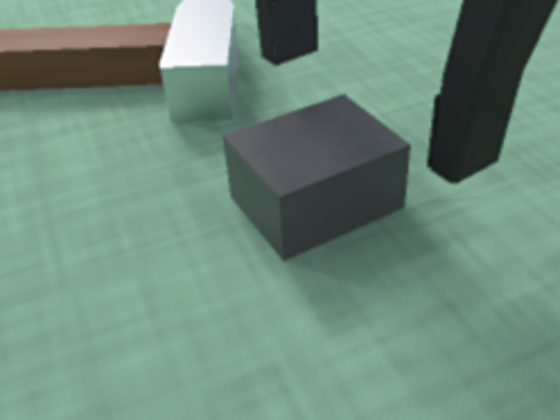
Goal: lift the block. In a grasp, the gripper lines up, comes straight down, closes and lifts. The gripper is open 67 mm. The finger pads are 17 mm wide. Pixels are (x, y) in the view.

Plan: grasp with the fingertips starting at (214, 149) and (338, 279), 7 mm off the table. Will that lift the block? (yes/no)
yes
